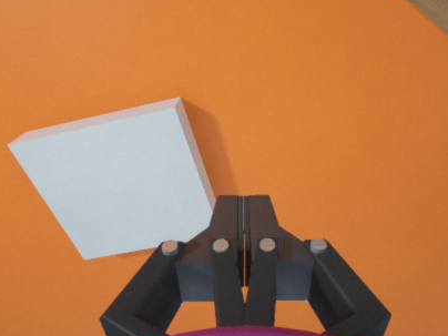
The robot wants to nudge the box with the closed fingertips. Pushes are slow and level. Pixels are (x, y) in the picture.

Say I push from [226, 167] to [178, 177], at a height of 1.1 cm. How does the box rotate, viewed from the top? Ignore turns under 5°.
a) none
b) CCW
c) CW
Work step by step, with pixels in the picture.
In the picture, it goes mostly left.
The center of mass is at [127, 186].
The push's line passes through the center of mass.
Pushing left, through the center of mass, slides it with almost no turn.
Answer: a
